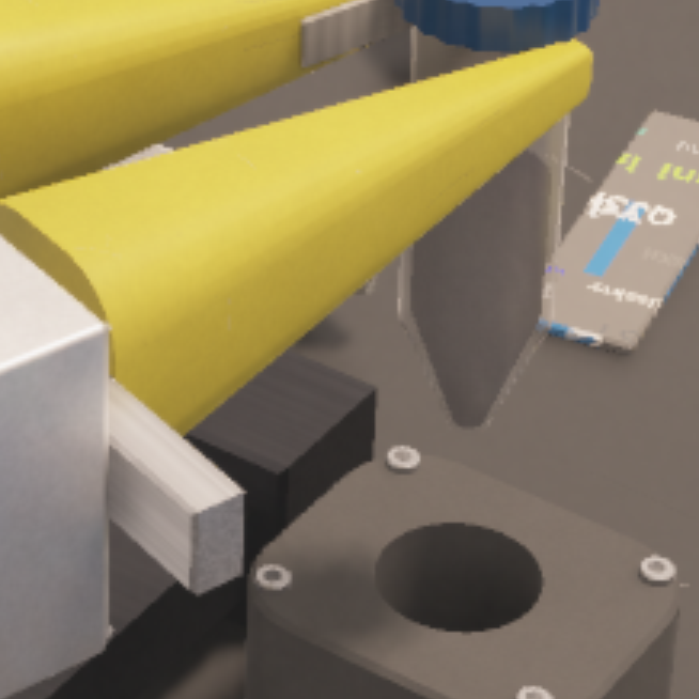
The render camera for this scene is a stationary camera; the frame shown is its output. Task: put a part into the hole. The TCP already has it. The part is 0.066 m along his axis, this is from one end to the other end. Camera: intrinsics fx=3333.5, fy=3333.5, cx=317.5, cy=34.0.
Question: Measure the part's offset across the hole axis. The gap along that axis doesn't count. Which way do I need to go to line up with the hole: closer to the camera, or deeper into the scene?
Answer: Deeper into the scene.

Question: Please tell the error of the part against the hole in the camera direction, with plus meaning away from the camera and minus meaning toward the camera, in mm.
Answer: -1.4 mm
